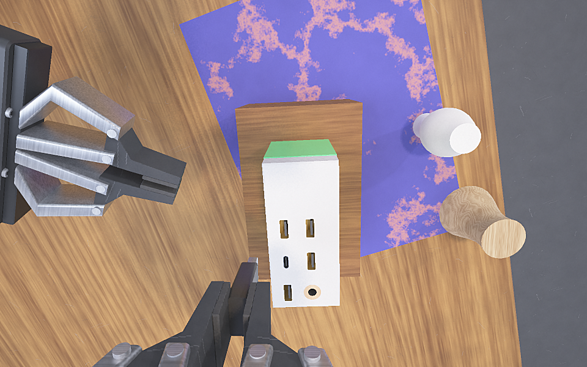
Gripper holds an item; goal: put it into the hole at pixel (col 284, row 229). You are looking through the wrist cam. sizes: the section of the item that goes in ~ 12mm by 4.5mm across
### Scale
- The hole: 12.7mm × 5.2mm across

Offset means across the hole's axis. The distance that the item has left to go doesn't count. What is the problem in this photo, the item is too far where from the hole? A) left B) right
A
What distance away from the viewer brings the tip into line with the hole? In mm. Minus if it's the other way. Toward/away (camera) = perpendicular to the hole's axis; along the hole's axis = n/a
-3
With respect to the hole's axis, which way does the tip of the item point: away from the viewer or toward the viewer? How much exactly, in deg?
5° away
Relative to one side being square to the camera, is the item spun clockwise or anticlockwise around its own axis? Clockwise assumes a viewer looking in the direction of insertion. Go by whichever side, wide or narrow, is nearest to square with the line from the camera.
Anticlockwise
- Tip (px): (253, 268)
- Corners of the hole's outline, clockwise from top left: (279, 220), (287, 219), (288, 238), (280, 238)
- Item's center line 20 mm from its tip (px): (247, 289)
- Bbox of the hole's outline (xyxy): [279, 219, 288, 238]
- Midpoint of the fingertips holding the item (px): (241, 305)
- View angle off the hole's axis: 25°
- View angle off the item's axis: 28°
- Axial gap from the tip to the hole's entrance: 45 mm
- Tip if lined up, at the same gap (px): (280, 267)
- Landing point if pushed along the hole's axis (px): (263, 230)
